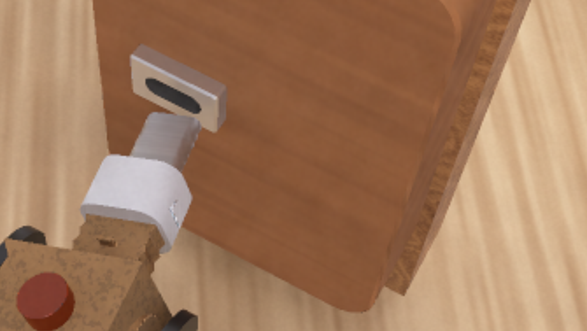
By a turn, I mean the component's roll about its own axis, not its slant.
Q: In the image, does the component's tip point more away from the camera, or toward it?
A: away
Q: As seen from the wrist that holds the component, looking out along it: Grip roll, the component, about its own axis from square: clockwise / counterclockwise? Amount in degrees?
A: 17 degrees counterclockwise
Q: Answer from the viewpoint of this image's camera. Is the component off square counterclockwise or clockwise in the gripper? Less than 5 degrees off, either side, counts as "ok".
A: counterclockwise
